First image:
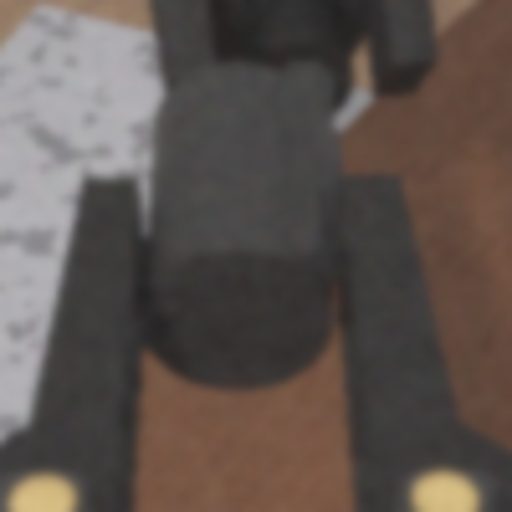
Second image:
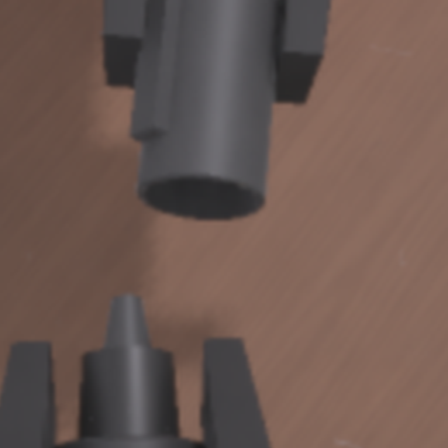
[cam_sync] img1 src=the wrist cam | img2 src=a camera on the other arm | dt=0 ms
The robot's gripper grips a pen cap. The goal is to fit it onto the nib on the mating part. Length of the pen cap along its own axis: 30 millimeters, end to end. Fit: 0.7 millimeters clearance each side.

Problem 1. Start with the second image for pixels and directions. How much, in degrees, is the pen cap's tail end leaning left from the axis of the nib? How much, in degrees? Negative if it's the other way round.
-6.9

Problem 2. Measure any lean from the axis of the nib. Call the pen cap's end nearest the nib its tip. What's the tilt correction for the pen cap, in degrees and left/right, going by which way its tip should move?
6.9° right

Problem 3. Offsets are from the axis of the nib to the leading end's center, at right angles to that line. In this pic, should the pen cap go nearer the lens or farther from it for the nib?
Farther

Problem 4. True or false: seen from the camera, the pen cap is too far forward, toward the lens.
True

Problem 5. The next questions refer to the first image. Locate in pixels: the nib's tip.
(313, 126)

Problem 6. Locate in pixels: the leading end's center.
(236, 130)

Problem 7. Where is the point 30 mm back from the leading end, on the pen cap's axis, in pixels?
(237, 323)

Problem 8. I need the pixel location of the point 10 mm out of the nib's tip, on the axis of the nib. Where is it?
(327, 178)

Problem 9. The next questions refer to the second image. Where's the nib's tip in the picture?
(126, 299)

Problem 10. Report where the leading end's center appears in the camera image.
(200, 199)

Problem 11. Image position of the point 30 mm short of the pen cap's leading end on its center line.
(217, 7)

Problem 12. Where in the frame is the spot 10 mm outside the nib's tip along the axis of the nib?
(125, 233)

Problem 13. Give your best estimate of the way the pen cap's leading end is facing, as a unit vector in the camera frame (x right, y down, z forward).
[-0.10, 0.97, -0.24]

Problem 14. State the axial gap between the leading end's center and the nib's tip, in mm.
12 mm

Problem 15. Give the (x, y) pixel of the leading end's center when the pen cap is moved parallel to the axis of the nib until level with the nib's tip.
(203, 280)

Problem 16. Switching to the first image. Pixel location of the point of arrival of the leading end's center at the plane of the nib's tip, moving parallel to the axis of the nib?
(223, 68)

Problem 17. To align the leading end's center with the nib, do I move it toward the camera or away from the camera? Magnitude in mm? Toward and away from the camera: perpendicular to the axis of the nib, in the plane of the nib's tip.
away, 11 mm
